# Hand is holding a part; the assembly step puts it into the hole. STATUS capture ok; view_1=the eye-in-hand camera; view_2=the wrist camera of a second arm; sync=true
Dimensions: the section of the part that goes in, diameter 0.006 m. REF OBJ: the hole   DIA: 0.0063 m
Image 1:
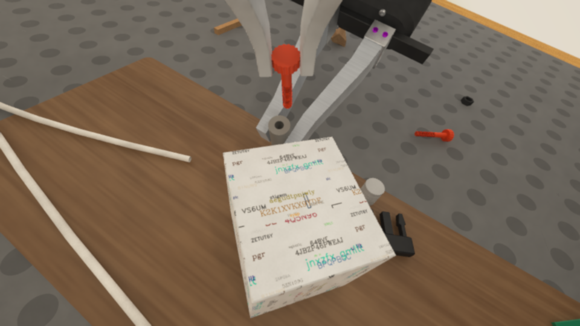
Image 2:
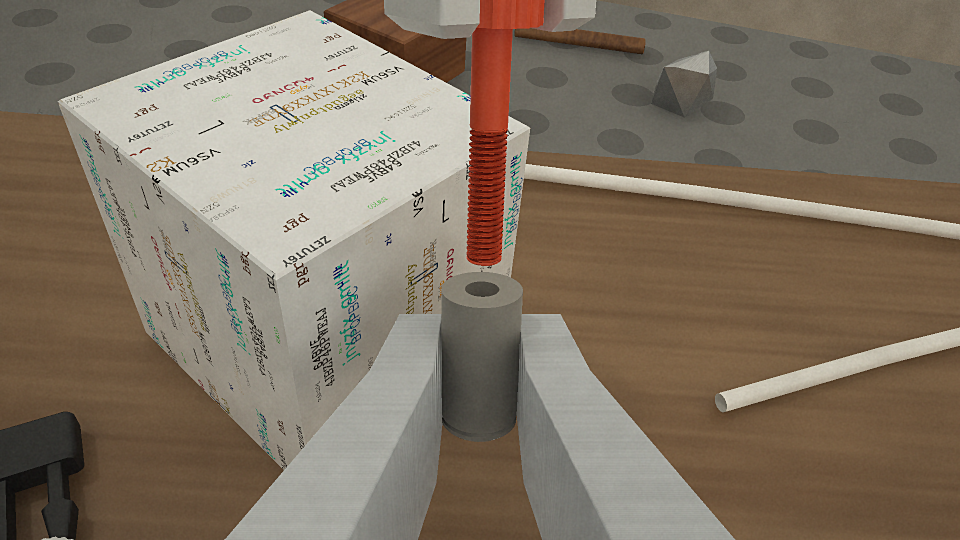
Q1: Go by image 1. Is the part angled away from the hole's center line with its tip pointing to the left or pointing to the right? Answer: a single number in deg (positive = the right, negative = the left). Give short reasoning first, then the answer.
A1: Tip at (287, 104)
30 mm back along its center line: (286, 73)
If it were straight, that would be at (286, 73)
The difference has a component of 0.3 px to the left
At about 1.89 px/mm, that's 0.3 / 1.89 = 0.2 mm
Its tail end leans asin(0.2 / 30) = 0° that way
Final answer: 0
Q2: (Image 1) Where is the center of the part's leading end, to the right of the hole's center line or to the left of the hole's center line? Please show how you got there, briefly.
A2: Tip at (287, 104), hole at (279, 125)
Gap along the axis ≈ 10.7 mm
Pushed straight in, it lands at (287, 113)
Its miss has a component of 9.0 px to the right
Scale that way ≈ 1.46 px/mm
Offset = 9.0 / 1.46 = 6.2 mm
Final answer: right
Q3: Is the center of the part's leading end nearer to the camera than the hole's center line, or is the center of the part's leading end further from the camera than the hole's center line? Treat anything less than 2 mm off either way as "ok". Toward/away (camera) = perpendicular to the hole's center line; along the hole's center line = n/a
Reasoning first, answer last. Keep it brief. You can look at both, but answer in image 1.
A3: Image 1: tip at (287, 104), hole at (279, 125)
Image 2: tip at (483, 259), hole at (482, 289)
Let g be the gap along the axis, d the offset away from image 1's camera, and s the offset to the right in image 1
s ≈ 6.1 mm
In image 1 it looks 12.3 mm out along the axis: 0.47 g + 0.88 d - 0.04 s = 12.3
In image 2 it looks 4.9 mm out along the axis: 0.9 g - 0.35 d - 0.26 s = 4.9
Solving: g = 10.6 mm, d = 8.6 mm
Final answer: further
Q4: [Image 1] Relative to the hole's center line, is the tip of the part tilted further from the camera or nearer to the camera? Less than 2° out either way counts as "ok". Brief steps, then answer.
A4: If it were straight, the part would be seen about 33° from end-on
It's seen about 33° from end-on
Its tail end leans 33 - 33 = 0°
Final answer: ok
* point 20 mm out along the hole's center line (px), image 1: (277, 109)
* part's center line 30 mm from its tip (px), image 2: (490, 72)
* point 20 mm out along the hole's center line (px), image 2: (484, 184)
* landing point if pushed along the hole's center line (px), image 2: (482, 316)
